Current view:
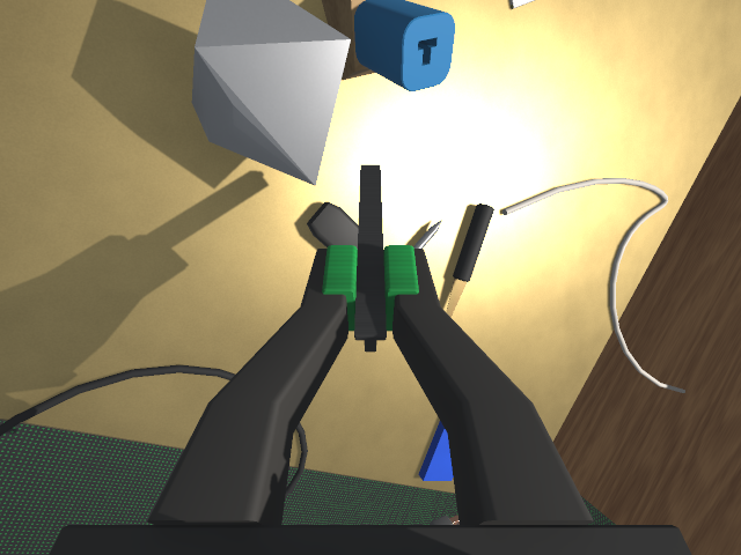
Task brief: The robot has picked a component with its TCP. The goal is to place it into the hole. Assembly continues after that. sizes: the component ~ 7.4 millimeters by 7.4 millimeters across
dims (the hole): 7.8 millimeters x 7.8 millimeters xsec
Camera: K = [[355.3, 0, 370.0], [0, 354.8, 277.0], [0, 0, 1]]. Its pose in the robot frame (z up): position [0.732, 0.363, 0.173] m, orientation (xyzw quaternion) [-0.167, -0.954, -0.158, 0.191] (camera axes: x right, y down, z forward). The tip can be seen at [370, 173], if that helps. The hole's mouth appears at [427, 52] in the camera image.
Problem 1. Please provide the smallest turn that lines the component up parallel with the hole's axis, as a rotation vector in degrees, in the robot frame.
[0, -26, 14]

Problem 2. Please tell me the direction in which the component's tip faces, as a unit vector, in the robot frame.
[-0.49, -0.41, -0.77]

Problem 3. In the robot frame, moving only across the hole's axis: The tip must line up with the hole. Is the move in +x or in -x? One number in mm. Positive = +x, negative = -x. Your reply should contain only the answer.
-29

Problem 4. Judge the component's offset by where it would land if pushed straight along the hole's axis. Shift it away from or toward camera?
Away

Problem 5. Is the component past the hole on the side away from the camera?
No

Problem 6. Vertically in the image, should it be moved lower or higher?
Higher

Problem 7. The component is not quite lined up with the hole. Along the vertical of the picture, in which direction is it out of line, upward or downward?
Downward

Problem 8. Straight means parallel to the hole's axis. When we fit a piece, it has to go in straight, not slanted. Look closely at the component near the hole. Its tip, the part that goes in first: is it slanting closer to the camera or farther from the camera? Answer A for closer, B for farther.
B

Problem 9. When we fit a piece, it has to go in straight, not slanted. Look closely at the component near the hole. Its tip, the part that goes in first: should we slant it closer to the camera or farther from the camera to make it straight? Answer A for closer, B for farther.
A
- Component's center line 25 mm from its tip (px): [370, 213]
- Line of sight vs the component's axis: 31.1°
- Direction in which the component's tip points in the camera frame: [0.00, -0.74, 0.68]
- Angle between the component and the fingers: 0.0°

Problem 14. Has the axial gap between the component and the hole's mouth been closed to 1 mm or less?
No
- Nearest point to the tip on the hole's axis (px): [442, 59]
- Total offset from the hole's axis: 44 mm
